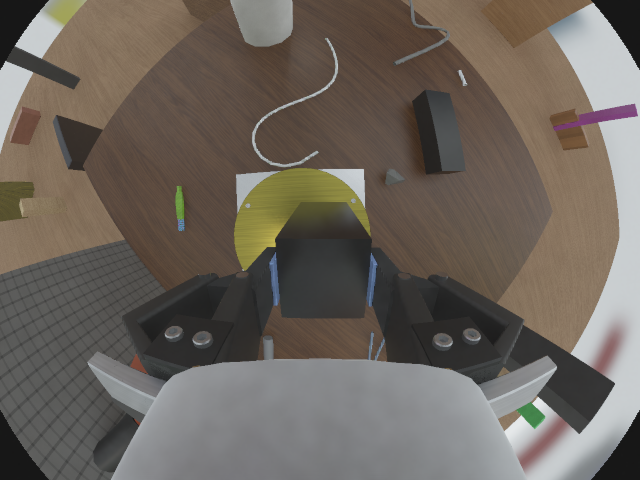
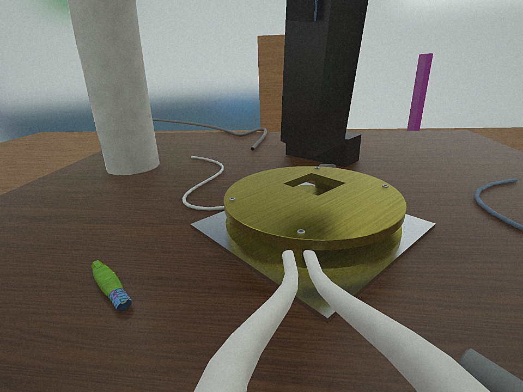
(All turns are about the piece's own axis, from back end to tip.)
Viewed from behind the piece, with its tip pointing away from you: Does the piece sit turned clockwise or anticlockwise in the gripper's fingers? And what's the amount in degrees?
0°
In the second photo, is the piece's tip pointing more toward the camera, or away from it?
away
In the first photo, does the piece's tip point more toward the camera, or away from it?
away
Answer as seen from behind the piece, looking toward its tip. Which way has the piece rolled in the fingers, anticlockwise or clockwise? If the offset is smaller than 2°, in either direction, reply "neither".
neither
